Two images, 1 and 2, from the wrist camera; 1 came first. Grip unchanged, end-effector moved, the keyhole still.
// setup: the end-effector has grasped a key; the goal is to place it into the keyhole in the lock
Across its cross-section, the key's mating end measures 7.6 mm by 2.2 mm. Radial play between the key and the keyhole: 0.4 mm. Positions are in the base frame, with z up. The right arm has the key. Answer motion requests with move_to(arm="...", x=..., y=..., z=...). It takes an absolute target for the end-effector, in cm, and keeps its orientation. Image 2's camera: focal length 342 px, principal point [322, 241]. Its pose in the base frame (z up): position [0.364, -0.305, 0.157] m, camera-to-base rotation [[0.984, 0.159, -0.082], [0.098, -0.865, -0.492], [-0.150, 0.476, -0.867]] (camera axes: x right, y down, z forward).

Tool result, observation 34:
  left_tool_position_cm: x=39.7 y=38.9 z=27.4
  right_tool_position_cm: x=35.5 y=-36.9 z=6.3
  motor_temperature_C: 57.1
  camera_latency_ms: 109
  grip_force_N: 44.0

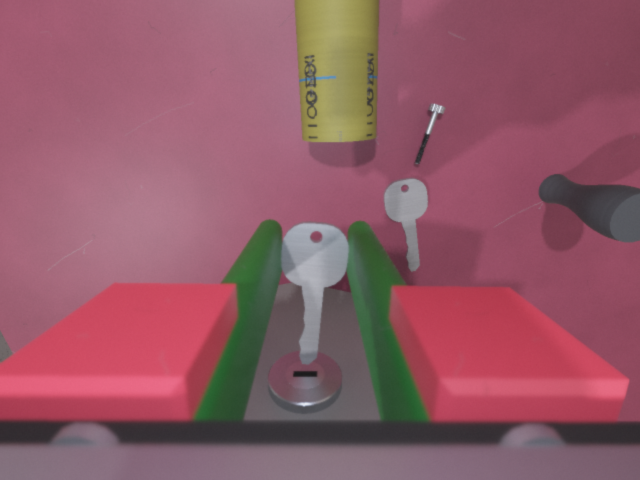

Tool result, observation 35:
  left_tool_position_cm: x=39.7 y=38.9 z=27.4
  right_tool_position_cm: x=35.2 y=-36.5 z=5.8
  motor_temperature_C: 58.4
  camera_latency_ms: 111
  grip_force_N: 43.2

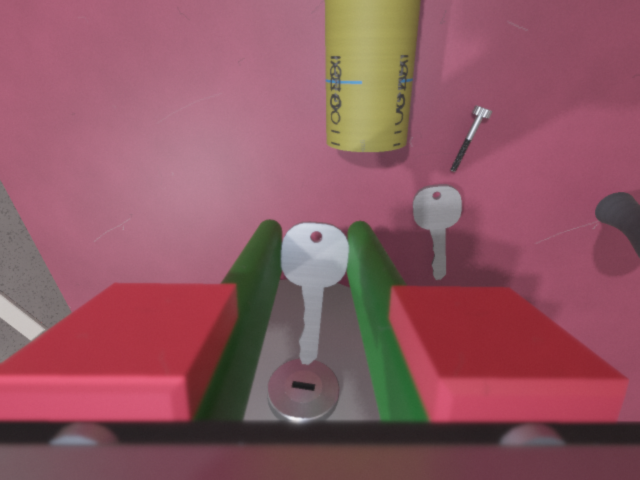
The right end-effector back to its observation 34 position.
move_to(arm="right", x=35.5, y=-36.9, z=6.3)
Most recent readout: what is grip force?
43.2 N
